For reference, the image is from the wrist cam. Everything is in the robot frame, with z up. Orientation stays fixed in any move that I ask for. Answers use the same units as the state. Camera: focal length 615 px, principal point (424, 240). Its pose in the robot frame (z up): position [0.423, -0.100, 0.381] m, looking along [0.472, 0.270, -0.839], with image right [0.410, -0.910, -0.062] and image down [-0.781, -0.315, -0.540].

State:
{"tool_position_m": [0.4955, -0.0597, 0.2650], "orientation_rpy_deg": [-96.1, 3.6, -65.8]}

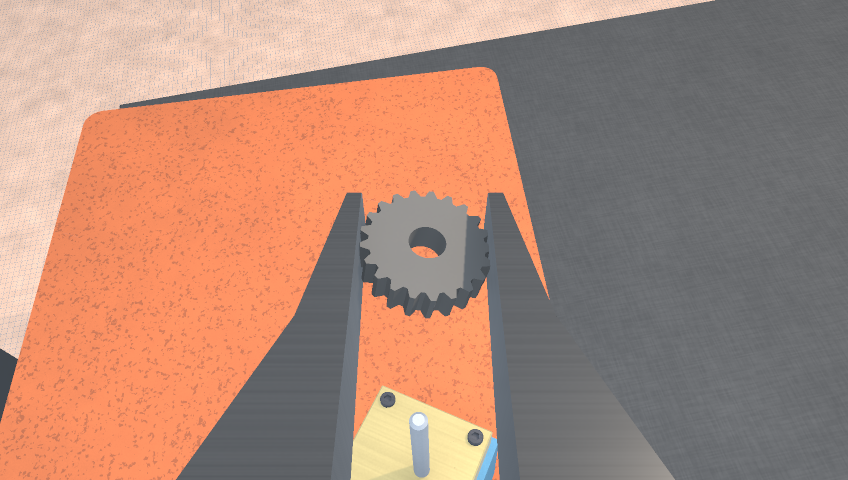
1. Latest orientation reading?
[-96.1, 3.6, -65.8]
